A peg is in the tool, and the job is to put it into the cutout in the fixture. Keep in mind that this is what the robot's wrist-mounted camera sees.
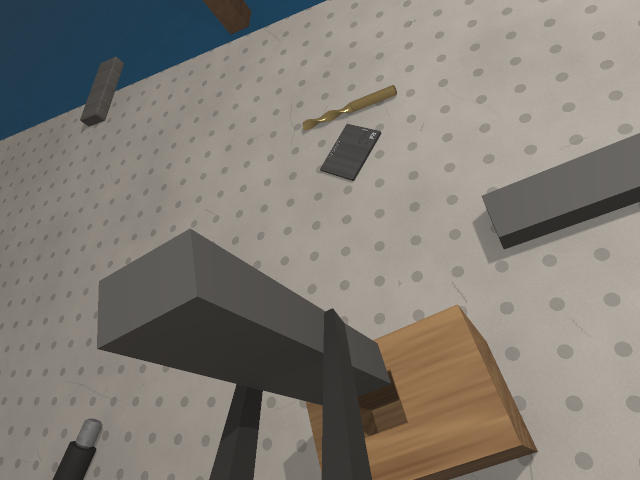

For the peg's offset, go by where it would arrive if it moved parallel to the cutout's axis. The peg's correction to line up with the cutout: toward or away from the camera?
Toward
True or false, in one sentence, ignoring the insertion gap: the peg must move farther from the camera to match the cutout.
False, it must not move farther from the camera.
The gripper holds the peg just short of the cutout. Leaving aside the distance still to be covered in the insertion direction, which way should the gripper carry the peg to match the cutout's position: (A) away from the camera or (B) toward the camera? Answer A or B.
B
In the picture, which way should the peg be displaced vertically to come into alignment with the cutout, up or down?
Down
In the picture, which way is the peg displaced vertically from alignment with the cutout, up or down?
Up
